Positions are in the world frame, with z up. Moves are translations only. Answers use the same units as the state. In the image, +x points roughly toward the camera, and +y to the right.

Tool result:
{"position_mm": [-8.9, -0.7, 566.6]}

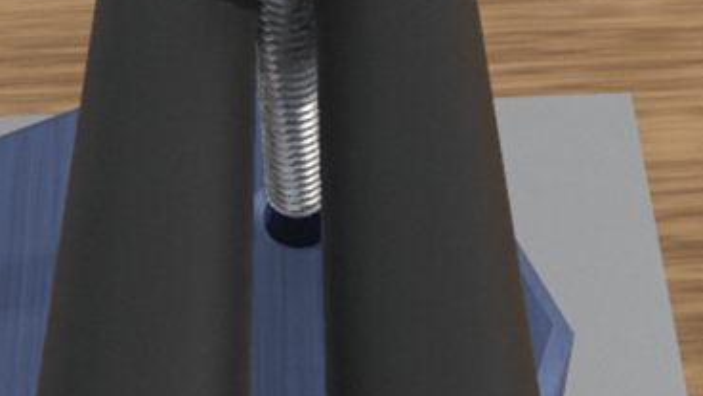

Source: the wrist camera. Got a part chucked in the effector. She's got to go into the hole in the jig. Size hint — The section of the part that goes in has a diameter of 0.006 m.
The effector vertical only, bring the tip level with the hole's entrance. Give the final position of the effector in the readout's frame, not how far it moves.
[-8.9, -0.7, 562.6]
